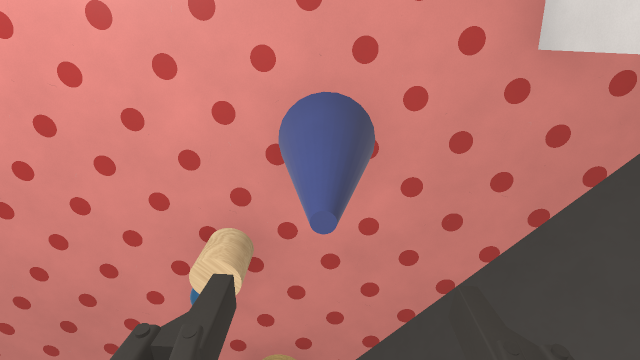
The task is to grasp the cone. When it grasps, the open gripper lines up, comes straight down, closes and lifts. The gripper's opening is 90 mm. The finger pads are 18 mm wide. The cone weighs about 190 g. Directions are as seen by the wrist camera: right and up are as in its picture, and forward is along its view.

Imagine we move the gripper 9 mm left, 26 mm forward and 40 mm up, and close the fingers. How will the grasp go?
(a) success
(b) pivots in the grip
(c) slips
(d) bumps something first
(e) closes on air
a
